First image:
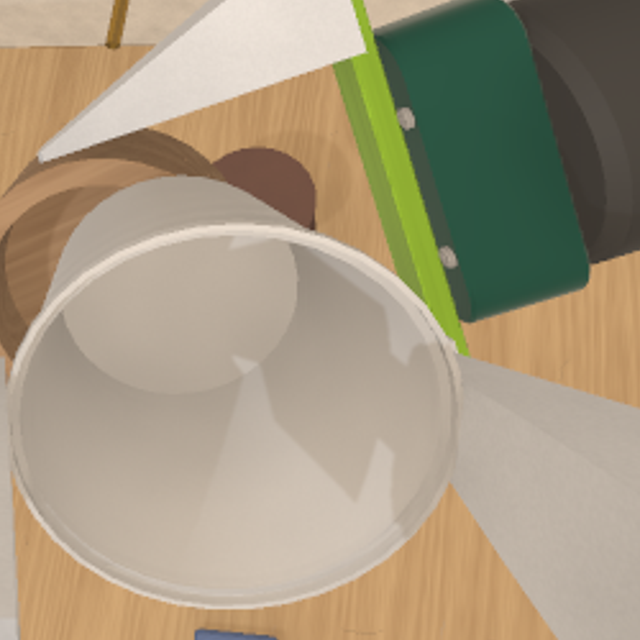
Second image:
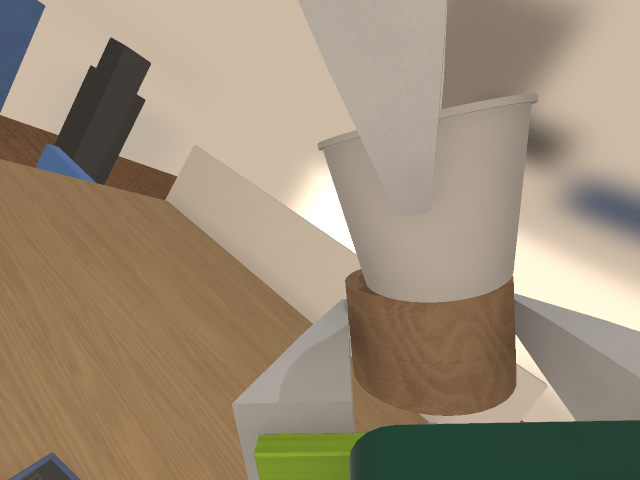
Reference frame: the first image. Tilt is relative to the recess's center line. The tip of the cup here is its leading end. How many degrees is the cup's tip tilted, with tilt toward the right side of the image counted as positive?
-8.6°
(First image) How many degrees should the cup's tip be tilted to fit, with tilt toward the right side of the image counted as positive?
8.6°
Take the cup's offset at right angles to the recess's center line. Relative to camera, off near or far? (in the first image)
Near
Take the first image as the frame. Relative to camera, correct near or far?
Far
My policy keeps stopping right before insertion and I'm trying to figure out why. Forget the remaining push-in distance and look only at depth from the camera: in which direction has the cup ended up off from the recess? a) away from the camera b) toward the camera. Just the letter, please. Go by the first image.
b
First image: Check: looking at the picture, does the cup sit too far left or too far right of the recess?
Too far right
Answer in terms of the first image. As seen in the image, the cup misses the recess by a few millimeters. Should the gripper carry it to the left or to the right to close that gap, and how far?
To the left, 15.5 mm
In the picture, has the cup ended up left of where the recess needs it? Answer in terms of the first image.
No
